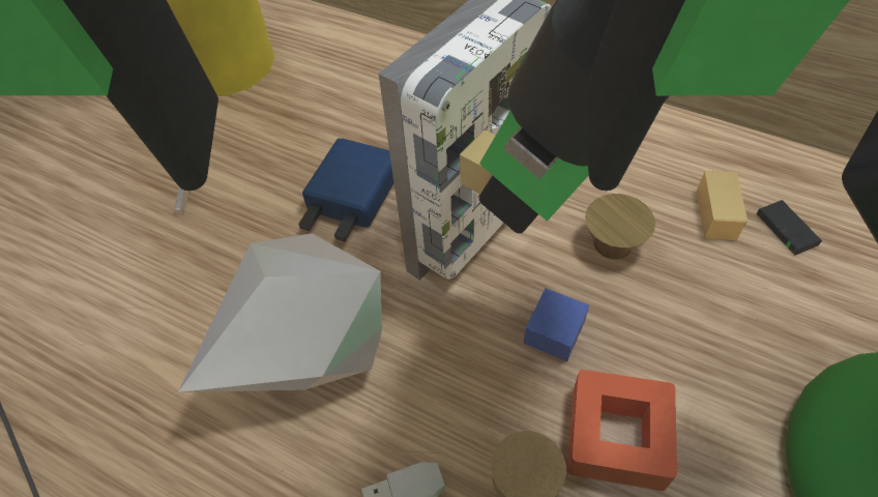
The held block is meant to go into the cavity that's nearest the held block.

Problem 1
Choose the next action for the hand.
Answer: It's lined up and straight, so guide it straight in.
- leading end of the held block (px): [471, 156]
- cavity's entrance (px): [460, 152]
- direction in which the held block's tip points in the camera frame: [-0.79, -0.48, 0.39]
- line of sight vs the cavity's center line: 65 degrees
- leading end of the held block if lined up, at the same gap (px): [470, 157]
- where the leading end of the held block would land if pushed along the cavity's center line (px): [461, 151]
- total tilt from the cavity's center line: 0 degrees
